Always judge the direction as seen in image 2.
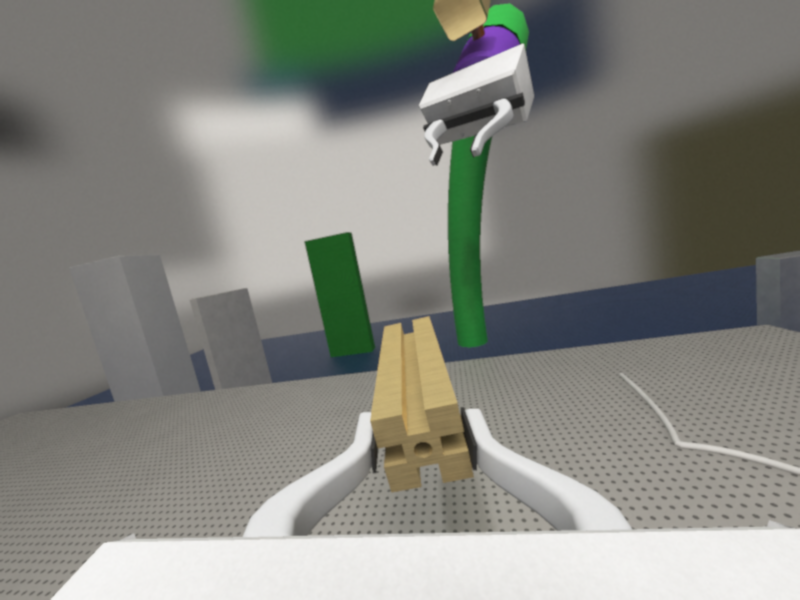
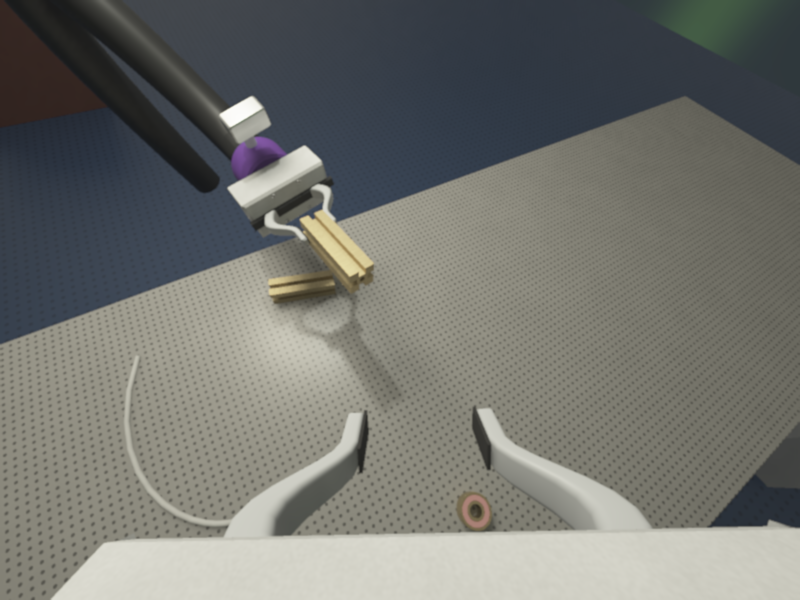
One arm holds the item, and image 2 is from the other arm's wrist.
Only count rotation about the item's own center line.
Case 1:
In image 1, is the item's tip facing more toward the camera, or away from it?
away
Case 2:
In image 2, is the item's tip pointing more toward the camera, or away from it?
toward
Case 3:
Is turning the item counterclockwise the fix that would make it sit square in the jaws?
yes
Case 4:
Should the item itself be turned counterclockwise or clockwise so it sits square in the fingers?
counterclockwise
